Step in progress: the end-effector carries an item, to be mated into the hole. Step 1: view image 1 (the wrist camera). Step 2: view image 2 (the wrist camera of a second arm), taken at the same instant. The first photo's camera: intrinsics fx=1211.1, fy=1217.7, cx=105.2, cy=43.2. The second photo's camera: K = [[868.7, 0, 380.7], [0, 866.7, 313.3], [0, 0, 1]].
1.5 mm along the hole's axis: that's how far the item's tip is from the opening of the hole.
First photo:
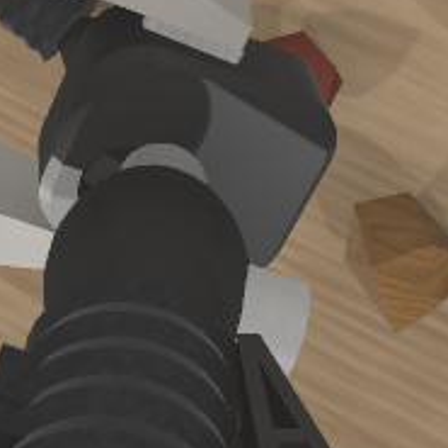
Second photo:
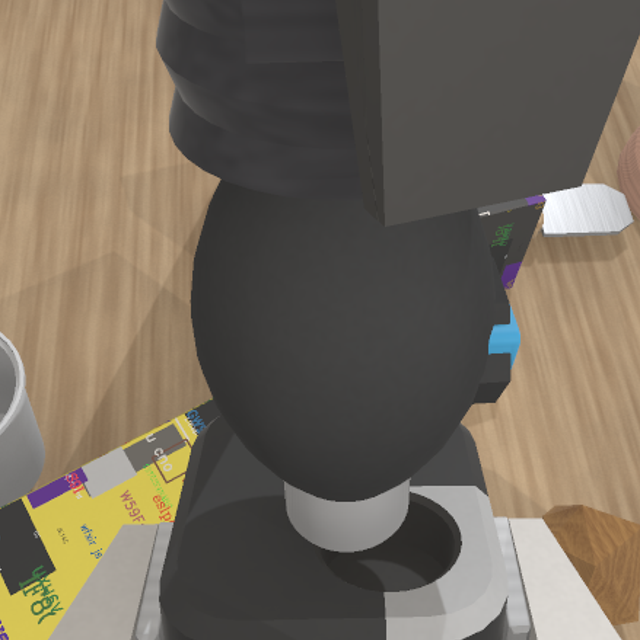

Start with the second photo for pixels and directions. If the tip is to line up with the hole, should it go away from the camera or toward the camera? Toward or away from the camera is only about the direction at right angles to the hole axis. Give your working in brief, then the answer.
The second photo: tip at (347, 503), hole at (387, 536)
The first photo: tip at (162, 180), hole at (129, 190)
Let g be the gap along the axis, d the offset away from the second photo's camera, and s the offset to the right in the second photo
s ≈ -4.3 mm
In the second photo it looks 3.3 mm out along the axis: 0.74 g + 0.67 d + 0.02 s = 3.3
In the first photo it looks 5.0 mm across the axis (right is positive): 0.85 d - 0.52 s = 5.0
Solving: g = 1.6 mm, d = 3.3 mm
So: Toward
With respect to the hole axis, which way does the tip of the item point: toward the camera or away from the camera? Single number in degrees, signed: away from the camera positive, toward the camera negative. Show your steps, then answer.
Tip at (347, 503)
30 mm back along its center line: (344, 277)
If it were straight, that would be at (349, 244)
The difference has a component of 27.2 px toward the camera
At about 4.67 px/mm, that's 27.2 / 4.67 = 5.8 mm
Its rear end leans asin(5.8 / 30) = 11° that way, so its tip points away from the camera
So: 11
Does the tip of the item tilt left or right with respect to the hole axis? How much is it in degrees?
0°
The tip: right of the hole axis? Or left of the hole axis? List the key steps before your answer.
Tip at (347, 503), hole at (387, 536)
Gap along the axis ≈ 1.5 mm
Pushed straight in, it lands at (347, 514)
Its miss has a component of 40.2 px left
Scale that way ≈ 9.46 px/mm
Offset = 40.2 / 9.46 = 4.2 mm
So: Left
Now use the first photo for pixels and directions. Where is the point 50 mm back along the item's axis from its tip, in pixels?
(127, 401)
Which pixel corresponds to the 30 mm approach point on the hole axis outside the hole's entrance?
(146, 324)
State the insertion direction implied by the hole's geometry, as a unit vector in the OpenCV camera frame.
[-0.05, -0.46, 0.89]
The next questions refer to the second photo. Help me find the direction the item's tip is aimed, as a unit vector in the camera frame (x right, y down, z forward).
[-0.01, 0.78, 0.63]
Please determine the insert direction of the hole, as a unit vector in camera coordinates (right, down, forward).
[-0.02, 0.89, 0.46]
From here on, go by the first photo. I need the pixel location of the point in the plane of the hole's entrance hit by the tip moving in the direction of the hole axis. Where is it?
(161, 175)
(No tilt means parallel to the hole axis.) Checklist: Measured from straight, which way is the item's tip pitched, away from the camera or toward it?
The tip is pitched 6° away from the camera.
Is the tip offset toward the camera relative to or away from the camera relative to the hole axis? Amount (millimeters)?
Toward, 1.8 mm
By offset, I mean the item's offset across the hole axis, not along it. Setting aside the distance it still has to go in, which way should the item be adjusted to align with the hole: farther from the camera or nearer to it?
Farther
